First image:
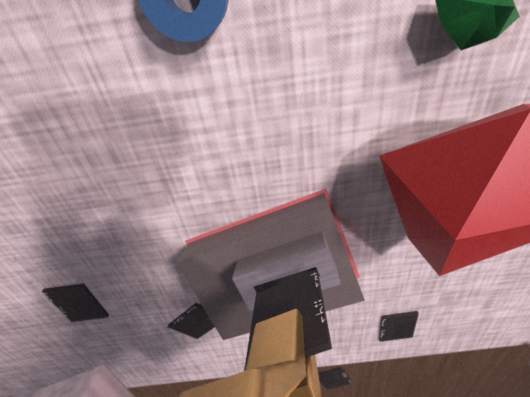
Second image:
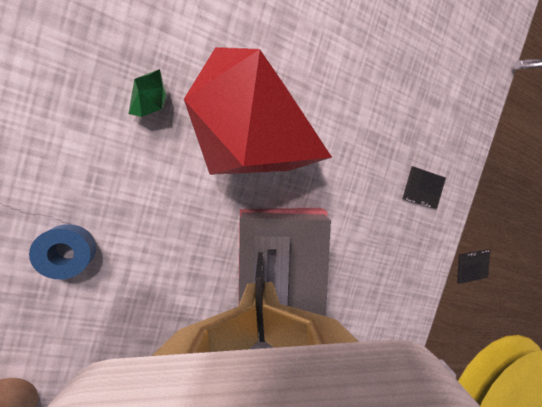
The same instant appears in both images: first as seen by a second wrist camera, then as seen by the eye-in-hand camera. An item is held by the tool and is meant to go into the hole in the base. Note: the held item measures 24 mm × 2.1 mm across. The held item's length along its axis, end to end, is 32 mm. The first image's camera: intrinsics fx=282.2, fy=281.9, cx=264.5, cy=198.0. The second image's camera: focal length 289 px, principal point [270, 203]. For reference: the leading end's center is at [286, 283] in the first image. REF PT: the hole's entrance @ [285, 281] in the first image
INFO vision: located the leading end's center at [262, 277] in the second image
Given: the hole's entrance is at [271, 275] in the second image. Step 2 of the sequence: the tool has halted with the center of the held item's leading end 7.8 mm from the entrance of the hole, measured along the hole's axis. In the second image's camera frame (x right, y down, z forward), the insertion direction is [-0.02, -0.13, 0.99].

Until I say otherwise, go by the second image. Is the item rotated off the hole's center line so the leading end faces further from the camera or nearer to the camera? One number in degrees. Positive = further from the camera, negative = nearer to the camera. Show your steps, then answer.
If it were straight, the item would be seen about 22° from end-on
It's seen about 21° from end-on
Its rear end leans 22 - 21 = 1° nearer to the camera, so its leading end points further from the camera
Answer: +1
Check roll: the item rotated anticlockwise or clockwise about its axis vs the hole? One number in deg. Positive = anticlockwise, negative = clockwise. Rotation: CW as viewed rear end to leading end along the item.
+5
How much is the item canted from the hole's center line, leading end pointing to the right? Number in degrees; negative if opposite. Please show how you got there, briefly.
Leading end at [262, 277]
30 mm back along its center line: [260, 308]
If it were straight, that would be at [261, 308]
The difference has a component of 0.9 px to the left
At about 2.76 px/mm, that's 0.9 / 2.76 = 0.3 mm
Its rear end leans asin(0.3 / 30) = 1° that way, so its leading end points to the right
Answer: +1
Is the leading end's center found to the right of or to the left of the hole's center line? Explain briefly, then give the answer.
Leading end at [262, 277], hole at [271, 275]
Gap along the axis ≈ 7.8 mm
Pushed straight in, it lands at [262, 271]
Its miss has a component of 8.6 px to the left
Scale that way ≈ 2.03 px/mm
Offset = 8.6 / 2.03 = 4.2 mm
Answer: left
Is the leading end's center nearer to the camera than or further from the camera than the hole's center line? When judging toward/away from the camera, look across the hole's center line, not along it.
nearer
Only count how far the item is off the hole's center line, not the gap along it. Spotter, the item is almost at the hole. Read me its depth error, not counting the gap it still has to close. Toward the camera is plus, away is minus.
+2.2 mm
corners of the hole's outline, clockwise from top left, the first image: [253, 286], [316, 266], [319, 276], [257, 295]
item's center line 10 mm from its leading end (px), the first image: [286, 302]
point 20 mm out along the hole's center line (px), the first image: [285, 319]
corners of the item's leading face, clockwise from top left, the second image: [258, 252], [262, 251], [266, 301], [261, 301]
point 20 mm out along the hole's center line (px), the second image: [272, 292]
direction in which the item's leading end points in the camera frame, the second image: [-0.01, -0.12, 0.99]
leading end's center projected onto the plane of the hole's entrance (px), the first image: [286, 271]
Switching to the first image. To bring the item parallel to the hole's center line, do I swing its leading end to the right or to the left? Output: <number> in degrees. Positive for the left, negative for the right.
0
